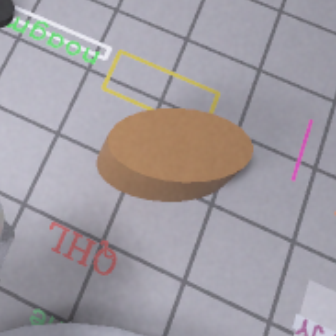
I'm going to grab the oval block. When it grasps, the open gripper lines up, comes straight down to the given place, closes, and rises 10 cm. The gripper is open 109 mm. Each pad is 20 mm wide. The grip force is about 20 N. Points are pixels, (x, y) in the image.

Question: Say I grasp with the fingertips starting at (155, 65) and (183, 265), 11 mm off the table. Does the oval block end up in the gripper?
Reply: Yes
